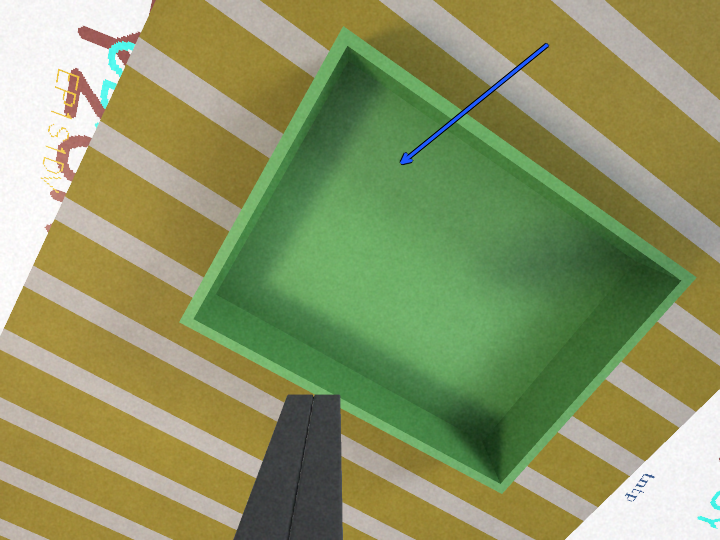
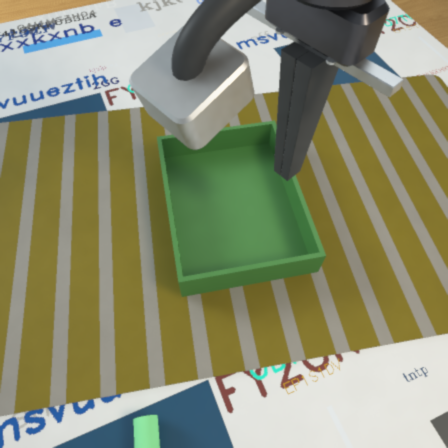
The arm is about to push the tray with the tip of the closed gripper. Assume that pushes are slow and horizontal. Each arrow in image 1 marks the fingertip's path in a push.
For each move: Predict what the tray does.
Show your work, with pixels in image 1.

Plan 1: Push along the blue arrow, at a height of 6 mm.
Center of mass: (426, 282)
Path: (546, 45) to (402, 162)
Looking along the push, its line passes 46 mm right of the center of mass.
Pushing on the right turns it counterclockwise.
Answer: It slides, and turns counterclockwise by about 20° (seen from above).
